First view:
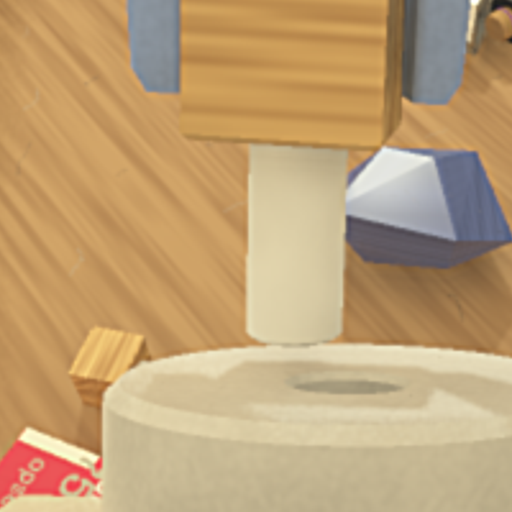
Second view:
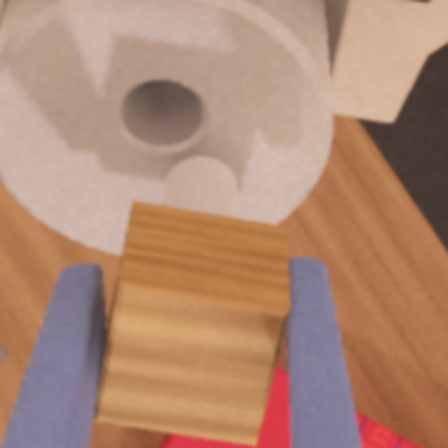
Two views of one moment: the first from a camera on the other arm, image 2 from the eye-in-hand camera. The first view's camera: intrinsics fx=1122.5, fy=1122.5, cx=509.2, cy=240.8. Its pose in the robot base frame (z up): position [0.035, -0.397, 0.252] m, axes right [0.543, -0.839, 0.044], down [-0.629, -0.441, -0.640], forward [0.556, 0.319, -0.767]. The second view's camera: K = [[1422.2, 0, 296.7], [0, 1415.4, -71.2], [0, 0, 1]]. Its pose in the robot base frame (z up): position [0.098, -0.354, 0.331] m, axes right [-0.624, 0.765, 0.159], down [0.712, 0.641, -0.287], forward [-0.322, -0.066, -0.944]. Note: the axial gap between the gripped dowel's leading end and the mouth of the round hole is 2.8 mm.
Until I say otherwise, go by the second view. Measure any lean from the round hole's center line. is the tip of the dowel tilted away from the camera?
yes

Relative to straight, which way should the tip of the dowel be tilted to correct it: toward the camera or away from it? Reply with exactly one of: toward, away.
toward

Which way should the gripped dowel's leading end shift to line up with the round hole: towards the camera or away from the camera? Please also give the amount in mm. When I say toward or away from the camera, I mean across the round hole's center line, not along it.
Towards, 7.2 mm

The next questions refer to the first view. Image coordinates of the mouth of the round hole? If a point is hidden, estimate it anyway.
(349, 382)

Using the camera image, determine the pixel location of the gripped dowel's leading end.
(294, 333)

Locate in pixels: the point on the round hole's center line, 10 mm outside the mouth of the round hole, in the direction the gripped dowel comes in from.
(353, 258)

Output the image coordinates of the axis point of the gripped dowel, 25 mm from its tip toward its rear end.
(301, 40)

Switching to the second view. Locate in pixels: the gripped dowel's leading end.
(201, 186)

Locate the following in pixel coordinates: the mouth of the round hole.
(161, 117)

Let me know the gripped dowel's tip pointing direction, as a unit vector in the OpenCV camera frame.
[-0.03, -0.35, 0.94]

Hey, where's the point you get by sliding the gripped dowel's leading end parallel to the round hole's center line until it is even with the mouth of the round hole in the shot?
(202, 170)

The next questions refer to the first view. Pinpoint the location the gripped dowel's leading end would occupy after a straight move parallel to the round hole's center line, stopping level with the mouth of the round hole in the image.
(293, 366)
